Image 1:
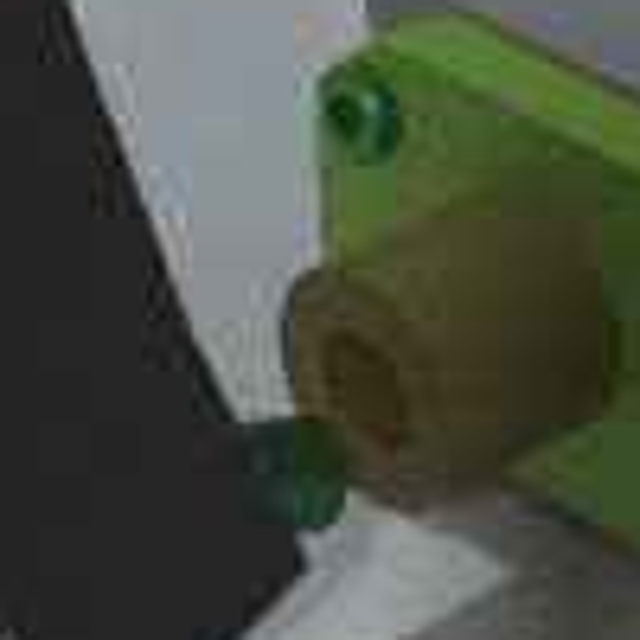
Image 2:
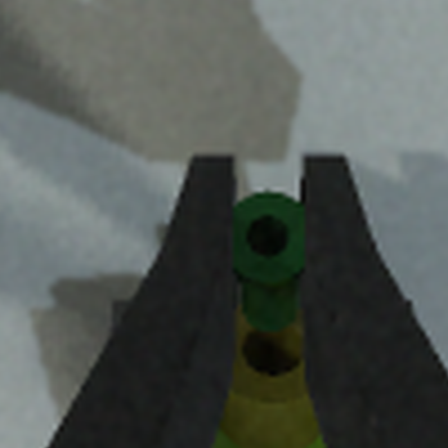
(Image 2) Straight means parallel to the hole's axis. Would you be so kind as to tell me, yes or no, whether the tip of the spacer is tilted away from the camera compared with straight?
Yes
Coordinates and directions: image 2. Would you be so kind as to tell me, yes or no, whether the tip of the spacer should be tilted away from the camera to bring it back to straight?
No
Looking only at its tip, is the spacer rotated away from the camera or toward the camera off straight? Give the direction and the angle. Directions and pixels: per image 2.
Away from the camera, 21°
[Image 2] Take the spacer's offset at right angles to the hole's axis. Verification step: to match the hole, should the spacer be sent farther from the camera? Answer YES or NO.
NO
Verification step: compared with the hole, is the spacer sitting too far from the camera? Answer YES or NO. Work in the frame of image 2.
YES
